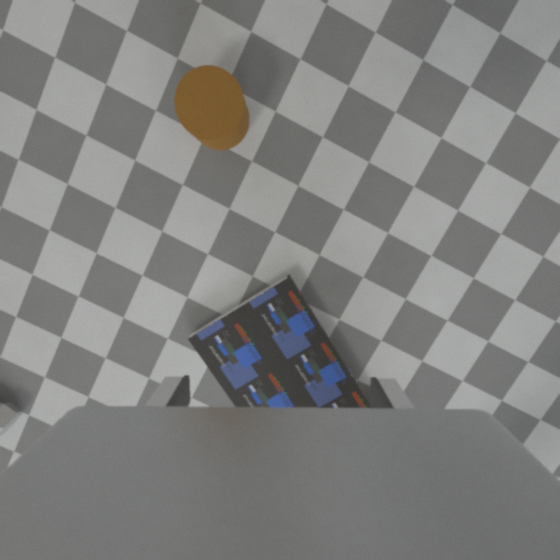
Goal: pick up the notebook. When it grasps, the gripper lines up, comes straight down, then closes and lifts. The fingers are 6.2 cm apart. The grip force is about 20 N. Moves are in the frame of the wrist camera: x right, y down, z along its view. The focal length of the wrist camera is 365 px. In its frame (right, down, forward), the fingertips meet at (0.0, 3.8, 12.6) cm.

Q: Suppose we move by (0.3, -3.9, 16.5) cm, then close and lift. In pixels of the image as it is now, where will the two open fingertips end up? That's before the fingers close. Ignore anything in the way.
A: (245, 278) and (323, 279)

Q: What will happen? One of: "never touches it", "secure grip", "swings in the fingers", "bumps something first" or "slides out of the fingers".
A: slides out of the fingers
